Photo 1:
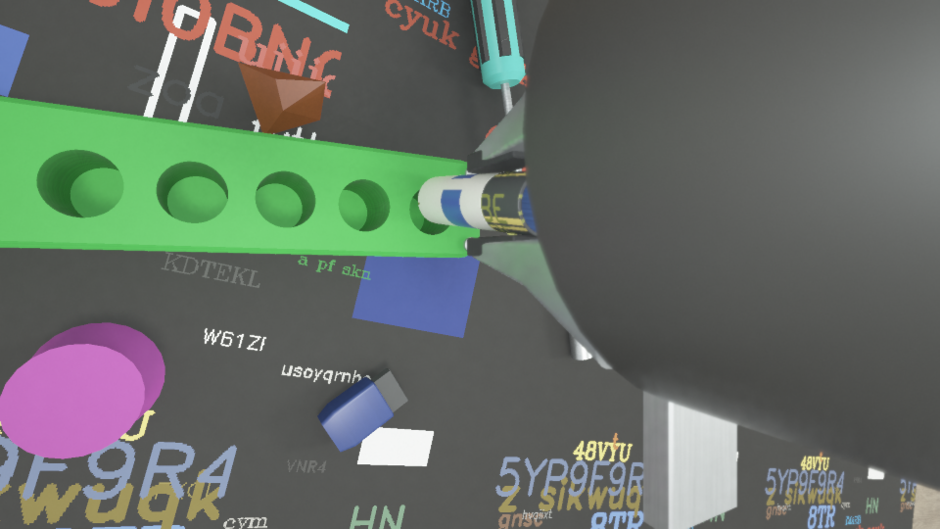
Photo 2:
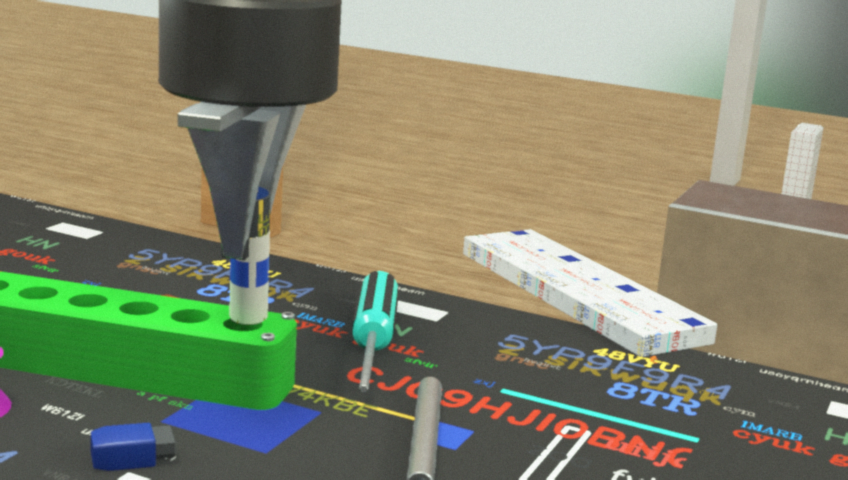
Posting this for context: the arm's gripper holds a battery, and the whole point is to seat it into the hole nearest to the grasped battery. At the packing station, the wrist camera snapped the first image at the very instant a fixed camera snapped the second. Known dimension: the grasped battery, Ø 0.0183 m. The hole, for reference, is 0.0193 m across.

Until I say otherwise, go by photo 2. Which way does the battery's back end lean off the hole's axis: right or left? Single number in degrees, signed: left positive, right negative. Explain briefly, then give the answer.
Leading end at (248, 315)
30 mm back along its center line: (249, 260)
If it were straight, that would be at (250, 257)
The difference has a component of 0.5 px left
At about 2.11 px/mm, that's 0.5 / 2.11 = 0.2 mm
Its back end leans asin(0.2 / 30) = 0° that way
So: 0
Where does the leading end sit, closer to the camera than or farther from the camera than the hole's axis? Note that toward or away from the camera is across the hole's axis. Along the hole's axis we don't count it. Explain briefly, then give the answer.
Photo 2: leading end at (248, 315), hole at (242, 324)
Photo 1: leading end at (438, 200), hole at (432, 210)
Let g be the gap along the axis, d the offset away from photo 2's camera, and s the offset to the right in photo 2
s ≈ 2.7 mm
In photo 2 it looks 4.1 mm out along the axis: 0.93 g + 0.37 d = 4.1
In photo 1 it looks -3.5 mm across the axis (down is positive): -1.0 d - 0.09 s = -3.5
Solving: g = 3.1 mm, d = 3.3 mm
So: farther
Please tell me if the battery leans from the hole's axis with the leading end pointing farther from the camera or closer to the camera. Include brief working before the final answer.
If it were straight, the battery would be seen about 69° from end-on
It's seen about 62° from end-on
Its back end leans 69 - 62 = 7° closer to the camera, so its leading end points farther from the camera
So: farther
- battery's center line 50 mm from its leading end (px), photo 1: (513, 202)
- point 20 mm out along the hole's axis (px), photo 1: (454, 205)
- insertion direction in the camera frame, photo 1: [-0.47, 0.00, 0.88]
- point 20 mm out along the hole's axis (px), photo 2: (243, 285)
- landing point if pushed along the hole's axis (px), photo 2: (248, 321)
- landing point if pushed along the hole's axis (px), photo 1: (435, 201)
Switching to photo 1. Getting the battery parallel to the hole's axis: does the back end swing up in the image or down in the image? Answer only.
up
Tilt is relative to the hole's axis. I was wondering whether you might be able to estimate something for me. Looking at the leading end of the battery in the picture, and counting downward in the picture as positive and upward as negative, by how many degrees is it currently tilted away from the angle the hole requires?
-7°
